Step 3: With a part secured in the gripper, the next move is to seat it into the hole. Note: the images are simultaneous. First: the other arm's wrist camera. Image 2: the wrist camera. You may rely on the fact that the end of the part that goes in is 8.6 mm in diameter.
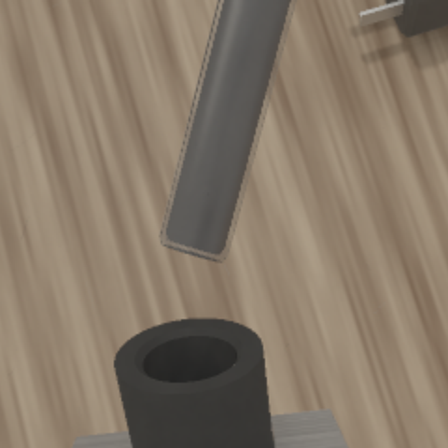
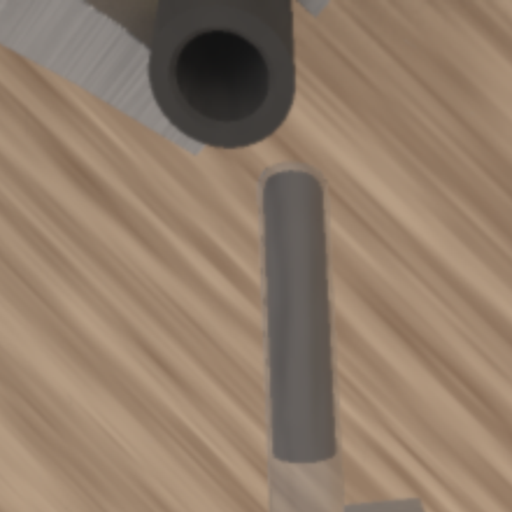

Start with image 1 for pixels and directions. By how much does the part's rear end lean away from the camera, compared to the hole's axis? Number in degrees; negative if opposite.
+20
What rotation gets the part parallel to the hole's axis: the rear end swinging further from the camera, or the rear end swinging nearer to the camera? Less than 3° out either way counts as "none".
nearer
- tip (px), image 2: (292,179)
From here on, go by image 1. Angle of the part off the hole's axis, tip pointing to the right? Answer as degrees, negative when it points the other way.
-23
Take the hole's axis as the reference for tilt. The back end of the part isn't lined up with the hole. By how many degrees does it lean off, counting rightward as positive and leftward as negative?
+23°
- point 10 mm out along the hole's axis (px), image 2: (220,120)
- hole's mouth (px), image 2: (222,80)
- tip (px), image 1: (191,253)
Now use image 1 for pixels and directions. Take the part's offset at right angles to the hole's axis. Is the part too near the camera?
No
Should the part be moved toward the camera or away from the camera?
toward the camera
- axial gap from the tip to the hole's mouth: 7.2 mm
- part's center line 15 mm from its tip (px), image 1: (223,129)
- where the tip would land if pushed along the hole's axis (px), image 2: (291,150)
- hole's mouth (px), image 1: (189,353)
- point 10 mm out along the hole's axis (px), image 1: (176,274)
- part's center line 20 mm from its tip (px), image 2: (299,332)
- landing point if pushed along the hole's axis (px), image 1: (199,306)
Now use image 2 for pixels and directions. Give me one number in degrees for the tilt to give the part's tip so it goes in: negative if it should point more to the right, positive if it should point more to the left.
-2°
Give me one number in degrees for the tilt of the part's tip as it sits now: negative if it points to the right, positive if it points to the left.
+2°
